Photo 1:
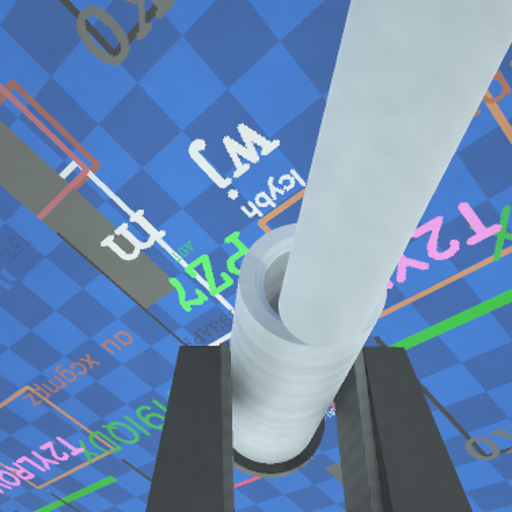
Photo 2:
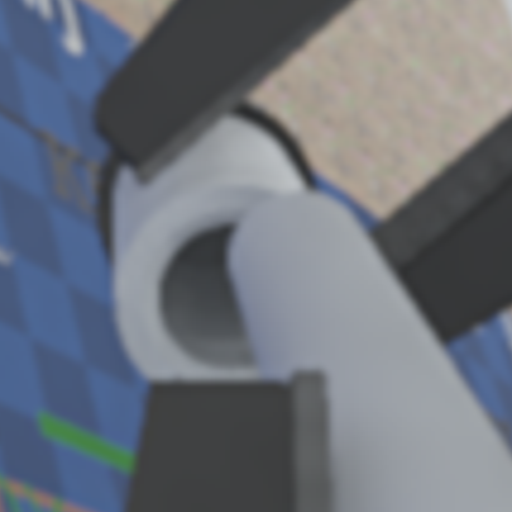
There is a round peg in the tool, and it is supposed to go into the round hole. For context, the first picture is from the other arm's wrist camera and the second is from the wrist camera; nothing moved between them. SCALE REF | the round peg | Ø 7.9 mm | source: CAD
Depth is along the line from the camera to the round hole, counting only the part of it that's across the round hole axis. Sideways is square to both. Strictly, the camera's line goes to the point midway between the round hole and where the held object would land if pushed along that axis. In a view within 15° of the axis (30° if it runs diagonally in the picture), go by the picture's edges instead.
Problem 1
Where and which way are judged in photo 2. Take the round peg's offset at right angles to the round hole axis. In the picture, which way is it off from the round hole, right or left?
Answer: right
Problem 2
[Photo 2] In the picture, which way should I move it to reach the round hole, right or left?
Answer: left
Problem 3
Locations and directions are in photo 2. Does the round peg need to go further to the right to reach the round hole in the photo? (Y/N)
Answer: N
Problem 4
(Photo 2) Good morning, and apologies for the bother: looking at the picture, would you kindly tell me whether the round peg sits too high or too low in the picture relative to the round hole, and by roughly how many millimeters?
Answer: Too high, by 3.2 mm
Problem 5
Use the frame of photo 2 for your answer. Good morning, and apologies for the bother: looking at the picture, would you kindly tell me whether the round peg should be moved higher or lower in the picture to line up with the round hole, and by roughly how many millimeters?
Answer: Lower, by 3.2 mm
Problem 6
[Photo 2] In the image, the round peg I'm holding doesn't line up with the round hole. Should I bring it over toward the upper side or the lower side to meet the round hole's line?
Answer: lower
